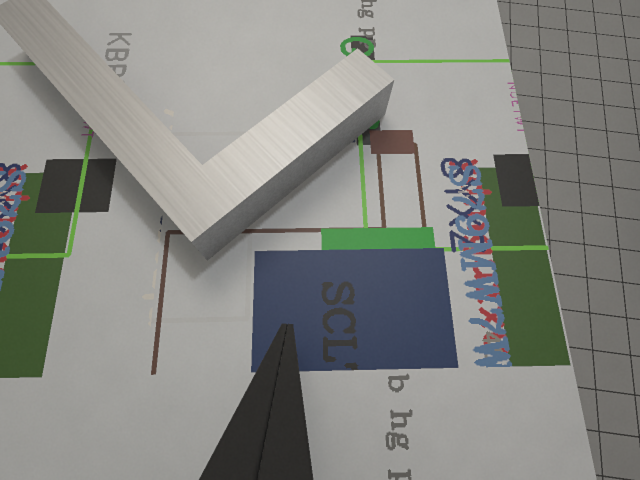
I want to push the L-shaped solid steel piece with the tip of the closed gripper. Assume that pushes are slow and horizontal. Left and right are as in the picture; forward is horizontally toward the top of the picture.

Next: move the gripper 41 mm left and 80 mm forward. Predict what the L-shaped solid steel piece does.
It slides along with almost no turn.
